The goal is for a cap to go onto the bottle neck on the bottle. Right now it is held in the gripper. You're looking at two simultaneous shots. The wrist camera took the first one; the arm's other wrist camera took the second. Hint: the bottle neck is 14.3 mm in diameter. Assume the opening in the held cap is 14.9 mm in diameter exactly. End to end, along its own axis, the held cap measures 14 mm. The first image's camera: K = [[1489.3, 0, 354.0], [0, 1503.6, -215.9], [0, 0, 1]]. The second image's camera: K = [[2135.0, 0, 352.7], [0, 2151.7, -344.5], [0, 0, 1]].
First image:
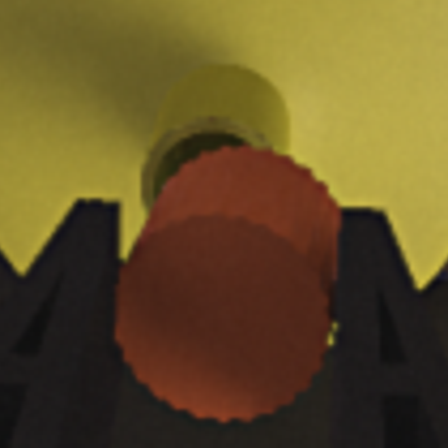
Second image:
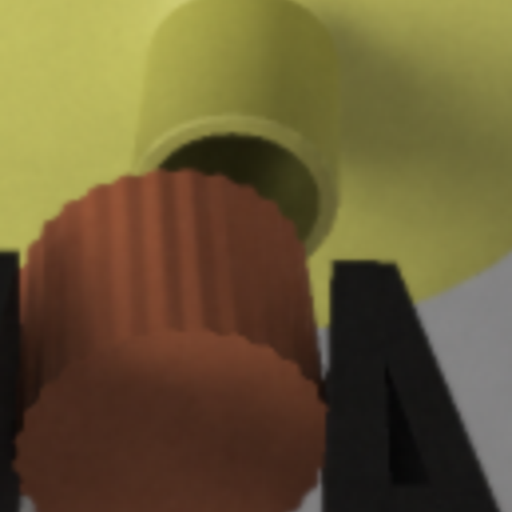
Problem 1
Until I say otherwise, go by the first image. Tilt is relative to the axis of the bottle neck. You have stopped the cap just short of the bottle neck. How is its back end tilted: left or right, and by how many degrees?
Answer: Left, 7°
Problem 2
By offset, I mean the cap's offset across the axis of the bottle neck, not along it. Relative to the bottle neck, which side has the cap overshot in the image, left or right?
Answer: Right
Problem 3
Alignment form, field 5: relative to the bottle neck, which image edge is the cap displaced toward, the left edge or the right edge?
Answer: Right edge
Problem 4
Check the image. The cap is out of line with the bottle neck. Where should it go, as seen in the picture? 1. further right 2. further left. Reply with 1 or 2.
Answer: 2
